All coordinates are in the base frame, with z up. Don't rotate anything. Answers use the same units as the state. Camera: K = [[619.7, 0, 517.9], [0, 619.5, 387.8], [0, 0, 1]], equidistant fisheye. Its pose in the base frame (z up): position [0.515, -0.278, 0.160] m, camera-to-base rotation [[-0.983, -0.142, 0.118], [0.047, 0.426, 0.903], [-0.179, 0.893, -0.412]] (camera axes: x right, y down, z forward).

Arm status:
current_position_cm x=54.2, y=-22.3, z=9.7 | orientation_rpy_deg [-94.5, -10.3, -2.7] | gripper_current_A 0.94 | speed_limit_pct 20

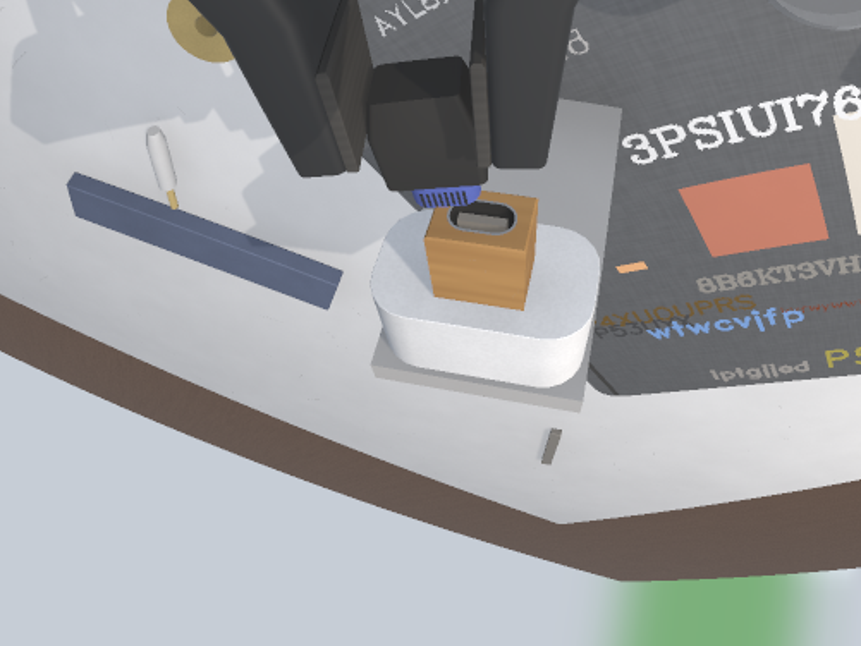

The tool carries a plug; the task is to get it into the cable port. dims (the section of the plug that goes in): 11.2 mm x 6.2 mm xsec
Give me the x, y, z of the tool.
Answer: x=54.2, y=-22.3, z=9.7
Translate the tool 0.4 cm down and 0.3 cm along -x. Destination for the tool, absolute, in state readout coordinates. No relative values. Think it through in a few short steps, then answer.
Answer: Now at x=54.2, y=-22.3, z=9.7
Move by x=-0.3, y=0.0, z=-0.4
x: 54.2 - 0.3 = 53.9
y: -22.3 + 0.0 = -22.3
z: 9.7 - 0.4 = 9.3
So: x=53.9, y=-22.3, z=9.3
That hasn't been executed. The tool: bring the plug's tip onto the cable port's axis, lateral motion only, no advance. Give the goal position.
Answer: x=53.8, y=-22.3, z=9.2
